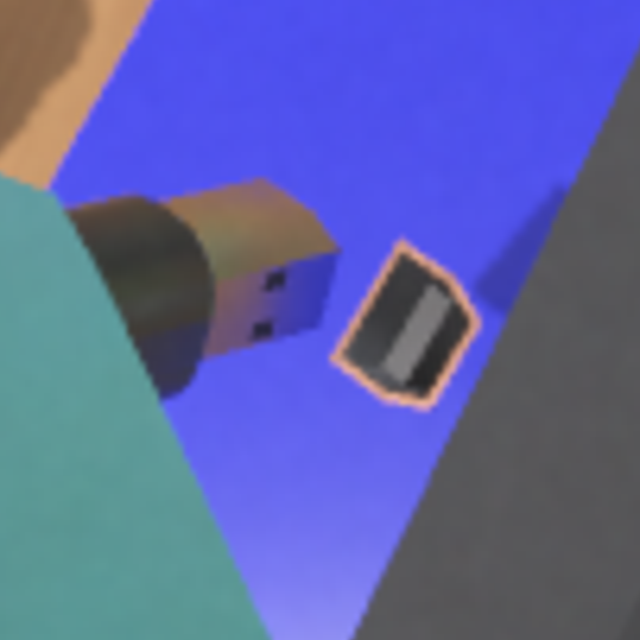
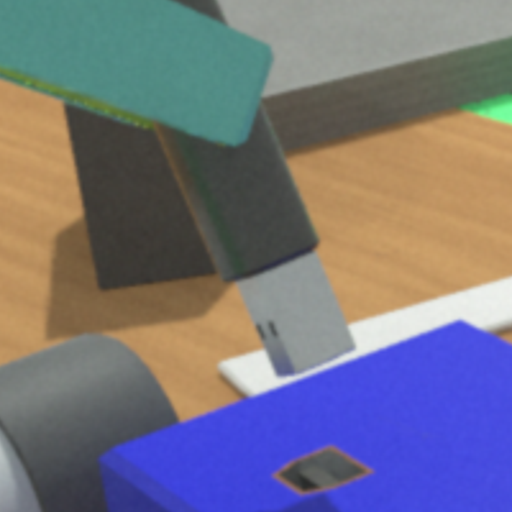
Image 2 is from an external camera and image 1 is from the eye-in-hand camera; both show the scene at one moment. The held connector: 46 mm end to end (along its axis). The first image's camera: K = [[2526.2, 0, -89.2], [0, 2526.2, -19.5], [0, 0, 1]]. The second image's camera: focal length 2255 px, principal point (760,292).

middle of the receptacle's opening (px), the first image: (409,332)
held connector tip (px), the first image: (291,259)
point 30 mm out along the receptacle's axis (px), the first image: (118,233)
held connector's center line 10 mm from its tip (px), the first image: (177,288)
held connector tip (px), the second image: (315,364)
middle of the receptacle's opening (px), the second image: (320,471)
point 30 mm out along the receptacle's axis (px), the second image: (282,229)
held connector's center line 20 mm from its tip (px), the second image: (243,198)
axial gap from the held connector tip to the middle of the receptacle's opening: 14.1 mm
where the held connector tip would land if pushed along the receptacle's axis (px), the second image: (332,475)
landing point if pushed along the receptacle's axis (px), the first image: (418,304)

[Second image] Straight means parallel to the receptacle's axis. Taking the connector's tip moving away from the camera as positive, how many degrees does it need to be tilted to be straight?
19°

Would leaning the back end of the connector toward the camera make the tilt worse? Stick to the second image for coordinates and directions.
No

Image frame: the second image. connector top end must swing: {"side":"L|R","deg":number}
{"side":"R","deg":14}

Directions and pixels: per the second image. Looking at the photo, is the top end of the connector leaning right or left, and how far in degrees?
Left, 14°

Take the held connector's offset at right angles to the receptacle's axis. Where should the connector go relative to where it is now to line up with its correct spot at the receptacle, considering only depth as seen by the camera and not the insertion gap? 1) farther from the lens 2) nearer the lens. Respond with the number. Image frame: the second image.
1

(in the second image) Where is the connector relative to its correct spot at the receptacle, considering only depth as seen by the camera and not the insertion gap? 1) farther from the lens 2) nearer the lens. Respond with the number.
2
